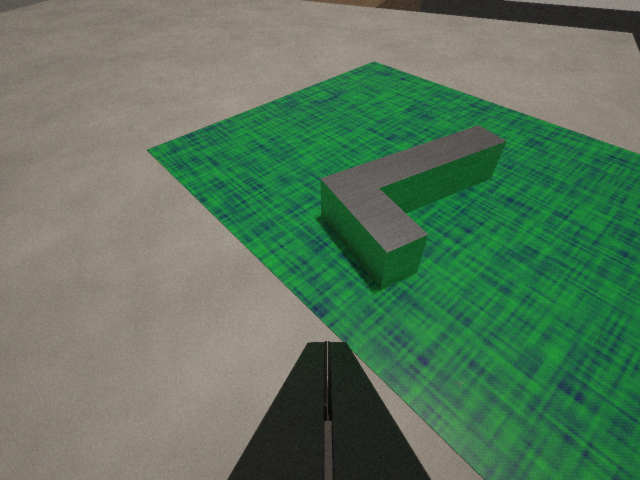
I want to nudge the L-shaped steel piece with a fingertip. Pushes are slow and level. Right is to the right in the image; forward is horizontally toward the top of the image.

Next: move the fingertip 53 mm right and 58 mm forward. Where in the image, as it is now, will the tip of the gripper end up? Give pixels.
[433, 234]

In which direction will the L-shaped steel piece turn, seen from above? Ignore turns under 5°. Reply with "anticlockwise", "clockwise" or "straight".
straight
